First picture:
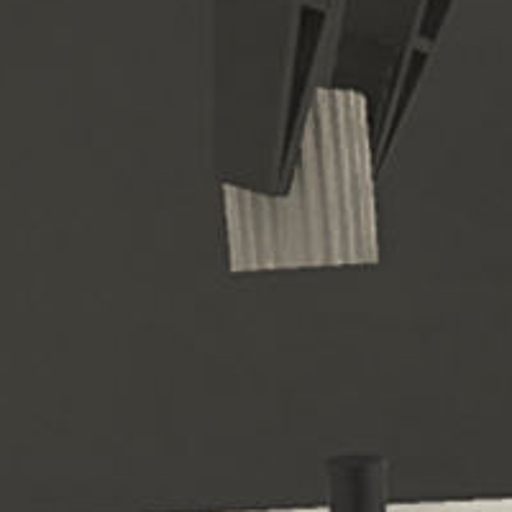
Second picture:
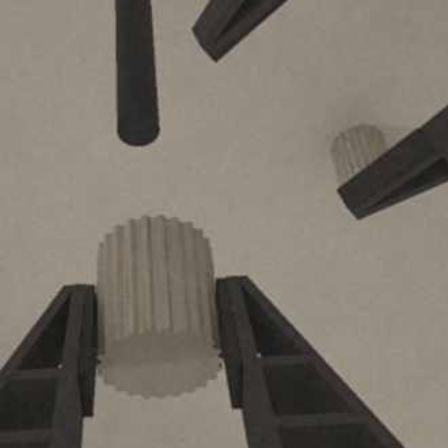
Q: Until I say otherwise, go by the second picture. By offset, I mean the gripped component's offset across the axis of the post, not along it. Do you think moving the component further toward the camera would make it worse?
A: No

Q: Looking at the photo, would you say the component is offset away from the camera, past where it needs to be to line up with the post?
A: Yes

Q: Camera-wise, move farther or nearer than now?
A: Nearer

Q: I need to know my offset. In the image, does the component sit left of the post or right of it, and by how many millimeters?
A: Right of it, 1.9 mm

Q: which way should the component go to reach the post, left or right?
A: left

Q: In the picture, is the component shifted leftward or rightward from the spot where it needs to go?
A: It's shifted rightward.
